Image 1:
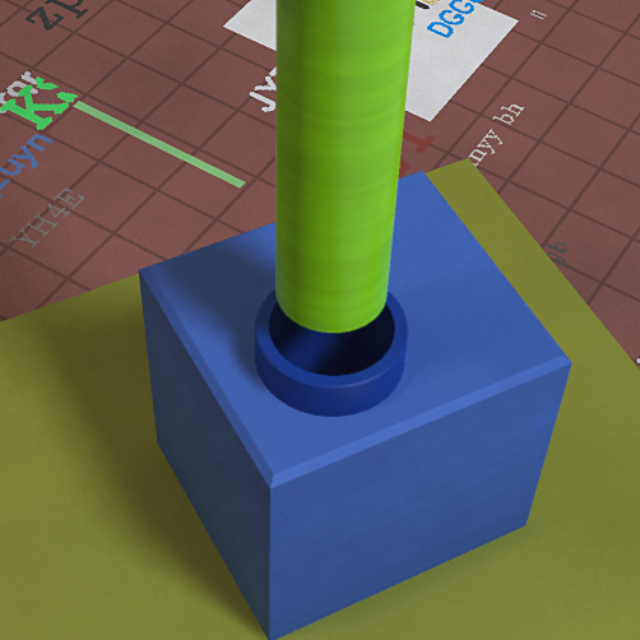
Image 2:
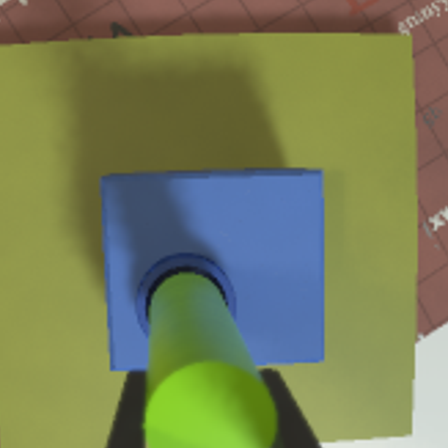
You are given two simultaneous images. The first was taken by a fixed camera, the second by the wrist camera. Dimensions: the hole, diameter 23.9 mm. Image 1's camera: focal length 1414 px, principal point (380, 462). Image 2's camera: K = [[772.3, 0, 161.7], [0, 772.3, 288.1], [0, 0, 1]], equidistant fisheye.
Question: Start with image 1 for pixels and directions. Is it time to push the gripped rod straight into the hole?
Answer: Yes. It's lined up and straight, so push it straight in.
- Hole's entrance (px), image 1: (332, 325)
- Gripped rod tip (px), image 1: (331, 289)
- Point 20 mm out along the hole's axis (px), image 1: (336, 253)
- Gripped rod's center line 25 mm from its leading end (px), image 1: (336, 190)
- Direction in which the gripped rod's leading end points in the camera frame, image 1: [-0.06, 0.57, 0.82]
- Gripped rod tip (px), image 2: (187, 310)
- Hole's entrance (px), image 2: (186, 306)
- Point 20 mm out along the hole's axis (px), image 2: (189, 321)
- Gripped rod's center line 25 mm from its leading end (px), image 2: (191, 329)
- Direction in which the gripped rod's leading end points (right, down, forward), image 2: [-0.01, -0.16, 0.99]
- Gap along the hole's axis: 9.3 mm
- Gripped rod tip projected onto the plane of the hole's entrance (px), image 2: (186, 303)
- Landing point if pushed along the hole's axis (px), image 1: (329, 322)
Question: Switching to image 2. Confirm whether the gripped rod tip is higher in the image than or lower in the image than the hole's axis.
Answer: Higher
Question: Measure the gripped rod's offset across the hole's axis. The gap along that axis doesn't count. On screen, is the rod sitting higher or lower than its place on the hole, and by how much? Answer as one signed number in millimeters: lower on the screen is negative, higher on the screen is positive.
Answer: +0.9 mm
